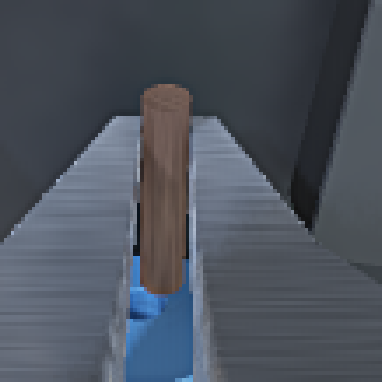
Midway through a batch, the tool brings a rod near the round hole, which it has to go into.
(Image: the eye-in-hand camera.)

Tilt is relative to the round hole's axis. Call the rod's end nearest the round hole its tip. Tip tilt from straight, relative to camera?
11° away from the camera.

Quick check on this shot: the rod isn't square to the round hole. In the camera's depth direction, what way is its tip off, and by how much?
Away from the camera, 11°

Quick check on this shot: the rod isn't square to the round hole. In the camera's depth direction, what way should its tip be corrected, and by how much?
Toward the camera, 11°

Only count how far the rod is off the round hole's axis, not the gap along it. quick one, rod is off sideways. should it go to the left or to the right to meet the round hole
to the left

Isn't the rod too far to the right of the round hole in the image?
Yes

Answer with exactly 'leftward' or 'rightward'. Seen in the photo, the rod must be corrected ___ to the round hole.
leftward

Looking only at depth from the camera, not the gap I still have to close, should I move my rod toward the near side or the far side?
Toward the near side.

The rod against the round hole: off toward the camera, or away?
away

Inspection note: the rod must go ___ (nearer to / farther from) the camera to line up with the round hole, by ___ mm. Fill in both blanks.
Nearer to, 2 mm
